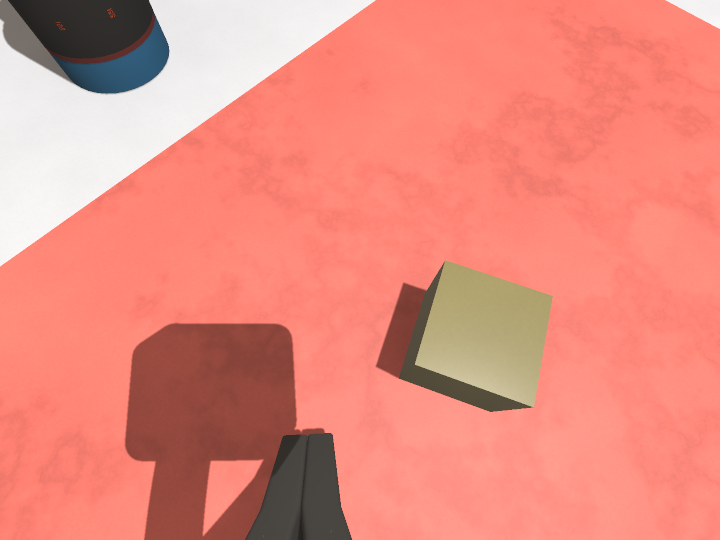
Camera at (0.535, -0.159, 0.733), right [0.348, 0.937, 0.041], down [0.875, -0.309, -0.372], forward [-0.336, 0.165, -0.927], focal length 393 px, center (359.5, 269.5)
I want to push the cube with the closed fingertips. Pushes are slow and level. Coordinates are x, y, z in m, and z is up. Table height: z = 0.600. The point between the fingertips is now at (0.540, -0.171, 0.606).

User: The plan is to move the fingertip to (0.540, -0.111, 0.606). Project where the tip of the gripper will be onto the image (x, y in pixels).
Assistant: (490, 386)

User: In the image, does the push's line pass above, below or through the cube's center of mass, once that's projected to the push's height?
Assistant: Below it

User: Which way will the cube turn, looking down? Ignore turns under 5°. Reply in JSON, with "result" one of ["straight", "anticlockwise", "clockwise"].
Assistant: {"result": "anticlockwise"}
